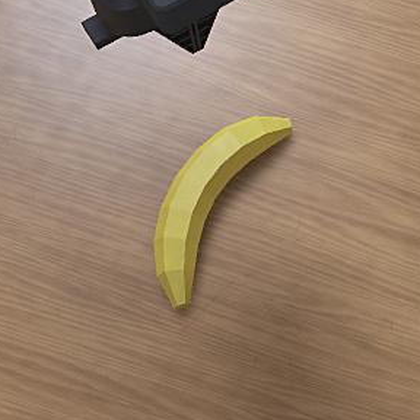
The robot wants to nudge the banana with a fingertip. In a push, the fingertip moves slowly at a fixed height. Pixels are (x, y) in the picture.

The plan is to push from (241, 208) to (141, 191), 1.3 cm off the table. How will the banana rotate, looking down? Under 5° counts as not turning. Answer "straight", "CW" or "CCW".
CW
